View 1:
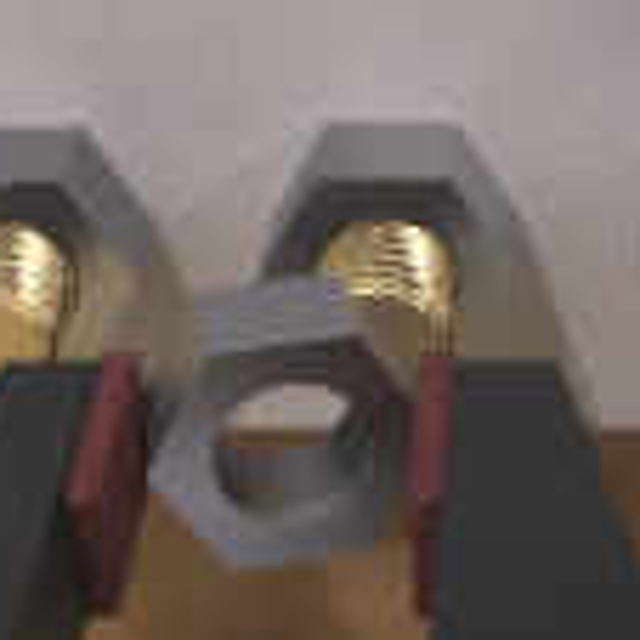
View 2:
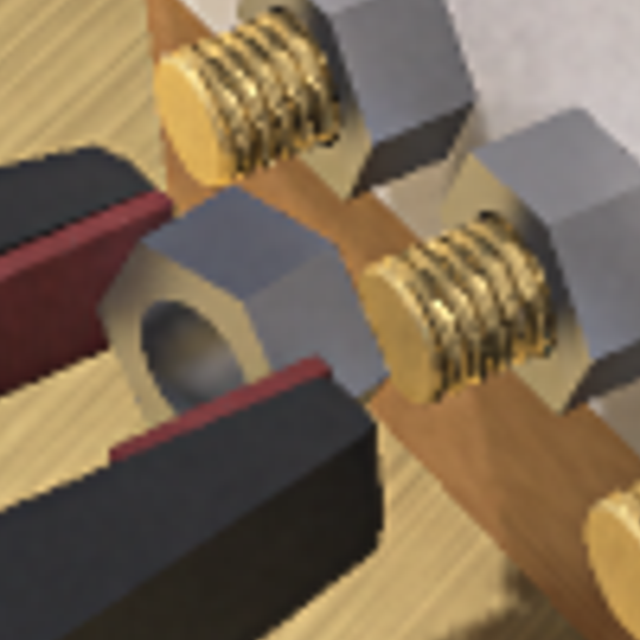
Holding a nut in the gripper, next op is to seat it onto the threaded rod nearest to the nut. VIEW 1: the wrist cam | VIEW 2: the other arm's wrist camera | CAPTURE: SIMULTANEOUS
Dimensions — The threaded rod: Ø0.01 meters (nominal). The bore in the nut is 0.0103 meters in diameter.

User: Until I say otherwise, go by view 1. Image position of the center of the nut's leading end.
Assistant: (275, 387)

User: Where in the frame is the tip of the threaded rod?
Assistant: (376, 350)

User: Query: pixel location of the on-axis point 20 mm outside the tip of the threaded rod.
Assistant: (349, 538)

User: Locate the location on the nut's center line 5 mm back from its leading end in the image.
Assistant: (285, 427)

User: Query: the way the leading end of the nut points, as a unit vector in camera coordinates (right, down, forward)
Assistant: [-0.25, -0.51, 0.82]

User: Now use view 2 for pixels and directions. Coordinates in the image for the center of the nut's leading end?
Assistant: (290, 310)

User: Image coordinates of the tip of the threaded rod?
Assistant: (394, 337)

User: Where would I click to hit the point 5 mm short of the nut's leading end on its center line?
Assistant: (235, 346)

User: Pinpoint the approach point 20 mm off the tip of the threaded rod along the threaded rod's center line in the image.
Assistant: (119, 458)

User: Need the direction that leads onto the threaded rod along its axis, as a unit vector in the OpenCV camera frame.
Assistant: [0.85, -0.37, 0.38]

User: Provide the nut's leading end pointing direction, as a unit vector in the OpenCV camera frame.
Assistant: [0.69, -0.44, 0.58]

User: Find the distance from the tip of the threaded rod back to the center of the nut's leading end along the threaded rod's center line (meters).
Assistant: 0.0040 m

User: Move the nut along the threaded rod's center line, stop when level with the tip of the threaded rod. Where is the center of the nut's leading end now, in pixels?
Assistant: (343, 287)

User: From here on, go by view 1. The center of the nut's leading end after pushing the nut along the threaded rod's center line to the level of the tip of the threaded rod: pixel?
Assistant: (282, 353)

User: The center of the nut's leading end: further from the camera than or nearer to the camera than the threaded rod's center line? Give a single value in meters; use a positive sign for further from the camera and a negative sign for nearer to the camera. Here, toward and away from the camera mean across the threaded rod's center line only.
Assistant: 0.0016

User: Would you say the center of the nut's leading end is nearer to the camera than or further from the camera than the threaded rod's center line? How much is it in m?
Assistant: Further, 0.0016 m

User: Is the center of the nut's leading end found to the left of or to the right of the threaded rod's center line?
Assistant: Left

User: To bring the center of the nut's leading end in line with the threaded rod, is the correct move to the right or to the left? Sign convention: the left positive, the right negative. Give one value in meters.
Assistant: -0.0062

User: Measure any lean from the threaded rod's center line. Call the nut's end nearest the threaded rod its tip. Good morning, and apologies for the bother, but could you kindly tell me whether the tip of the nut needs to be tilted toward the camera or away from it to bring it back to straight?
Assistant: Toward

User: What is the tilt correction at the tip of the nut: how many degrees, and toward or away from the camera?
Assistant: 6° toward the camera

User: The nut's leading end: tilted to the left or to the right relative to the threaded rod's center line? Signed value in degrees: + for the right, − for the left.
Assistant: -14

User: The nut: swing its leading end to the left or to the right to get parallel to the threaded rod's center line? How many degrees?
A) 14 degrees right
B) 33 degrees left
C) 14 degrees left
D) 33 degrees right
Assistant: A

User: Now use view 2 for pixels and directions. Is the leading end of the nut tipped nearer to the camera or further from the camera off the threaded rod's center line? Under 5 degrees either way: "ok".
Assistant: Further

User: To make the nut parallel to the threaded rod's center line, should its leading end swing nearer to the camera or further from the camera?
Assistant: Nearer

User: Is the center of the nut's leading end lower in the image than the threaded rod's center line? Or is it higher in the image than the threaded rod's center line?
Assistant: Higher

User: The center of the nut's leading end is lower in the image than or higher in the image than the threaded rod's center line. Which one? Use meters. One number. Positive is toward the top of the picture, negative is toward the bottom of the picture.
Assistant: 0.0042
